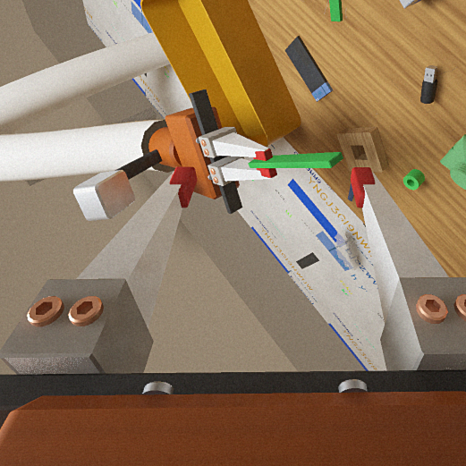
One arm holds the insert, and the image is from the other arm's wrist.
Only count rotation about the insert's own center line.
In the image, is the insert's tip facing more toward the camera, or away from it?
Toward
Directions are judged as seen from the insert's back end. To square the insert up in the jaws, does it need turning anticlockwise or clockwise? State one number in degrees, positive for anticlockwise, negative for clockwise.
7.0
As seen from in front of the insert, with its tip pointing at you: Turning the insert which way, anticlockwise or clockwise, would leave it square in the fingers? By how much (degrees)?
7.0° clockwise
